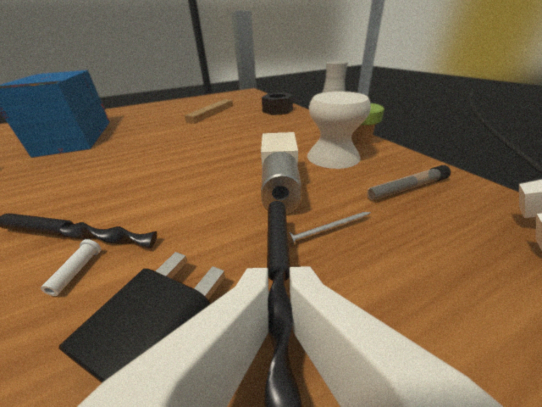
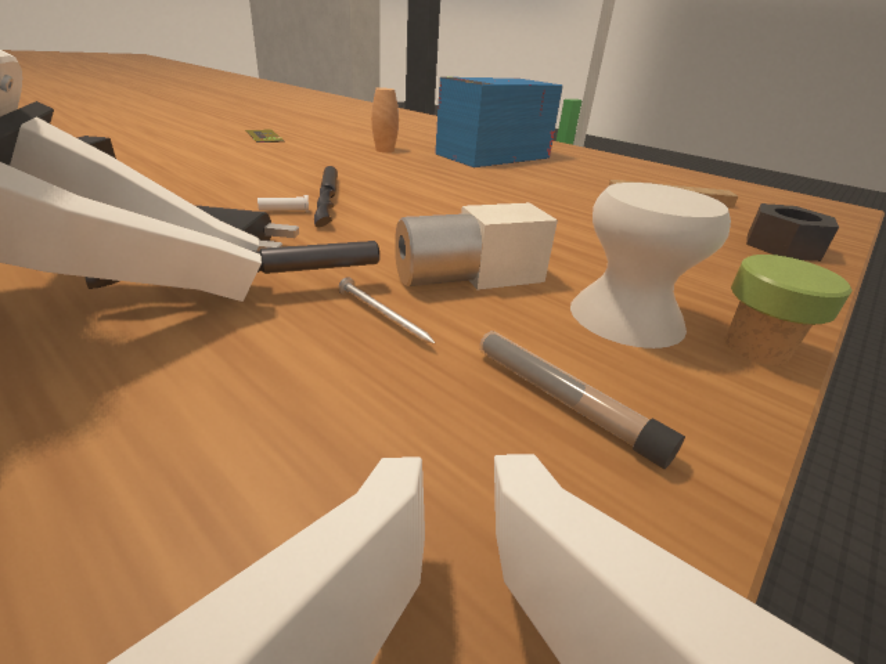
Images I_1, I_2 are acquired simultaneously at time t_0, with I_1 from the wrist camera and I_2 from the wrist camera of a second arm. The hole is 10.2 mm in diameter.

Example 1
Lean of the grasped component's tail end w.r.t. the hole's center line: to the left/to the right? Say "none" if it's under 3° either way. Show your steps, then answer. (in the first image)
Leading end at (276, 207)
50 mm back along its center line: (279, 283)
If it were straight, that would be at (279, 283)
The difference has a component of 0.0 px to the right
At about 2.55 px/mm, that's 0.0 / 2.55 = 0.0 mm
Its tail end leans asin(0.0 / 50) = 0° that way
Answer: none

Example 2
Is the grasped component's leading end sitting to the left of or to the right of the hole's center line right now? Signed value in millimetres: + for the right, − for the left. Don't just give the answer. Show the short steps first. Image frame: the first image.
Leading end at (276, 207), hole at (280, 193)
Gap along the axis ≈ 9.9 mm
Pushed straight in, it lands at (276, 197)
Its miss has a component of 4.3 px to the left
Scale that way ≈ 1.7 px/mm
Offset = 4.3 / 1.7 = 2.5 mm
Answer: -2.5

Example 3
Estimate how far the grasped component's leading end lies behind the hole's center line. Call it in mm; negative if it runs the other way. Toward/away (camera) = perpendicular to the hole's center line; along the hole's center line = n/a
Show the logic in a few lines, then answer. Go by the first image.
The first image: leading end at (276, 207), hole at (280, 193)
The second image: leading end at (377, 252), hole at (402, 247)
Let g be the gap along the axis, d the offset away from the first image's camera, and s the offset to the right in the first image
s ≈ -2.6 mm
In the first image it looks 7.5 mm out along the axis: 0.55 g + 0.83 d + 0.01 s = 7.5
In the second image it looks 10.5 mm out along the axis: 0.96 g + 0.1 d - 0.25 s = 10.5
Solving: g = 10.0 mm, d = 2.4 mm
Answer: 2.4

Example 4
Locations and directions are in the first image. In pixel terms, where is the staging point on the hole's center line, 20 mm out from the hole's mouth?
(281, 214)

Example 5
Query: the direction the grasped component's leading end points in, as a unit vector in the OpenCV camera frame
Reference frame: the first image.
[0.00, -0.58, 0.81]

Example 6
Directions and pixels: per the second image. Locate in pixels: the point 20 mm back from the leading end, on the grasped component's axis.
(329, 256)

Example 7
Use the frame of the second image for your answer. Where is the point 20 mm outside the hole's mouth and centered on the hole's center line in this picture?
(355, 250)

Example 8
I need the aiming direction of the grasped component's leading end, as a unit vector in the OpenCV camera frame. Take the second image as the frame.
[0.93, -0.13, 0.33]

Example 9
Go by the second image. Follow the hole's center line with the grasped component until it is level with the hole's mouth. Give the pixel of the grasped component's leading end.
(400, 250)
